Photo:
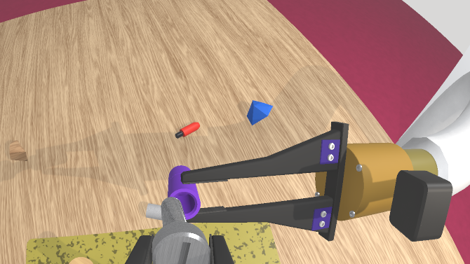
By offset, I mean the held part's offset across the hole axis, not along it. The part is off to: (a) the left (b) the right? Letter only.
a

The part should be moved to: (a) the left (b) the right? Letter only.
b

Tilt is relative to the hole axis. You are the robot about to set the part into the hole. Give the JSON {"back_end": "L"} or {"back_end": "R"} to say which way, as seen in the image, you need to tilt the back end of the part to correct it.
{"back_end": "L"}

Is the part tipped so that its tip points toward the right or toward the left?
Its tip points toward the left.
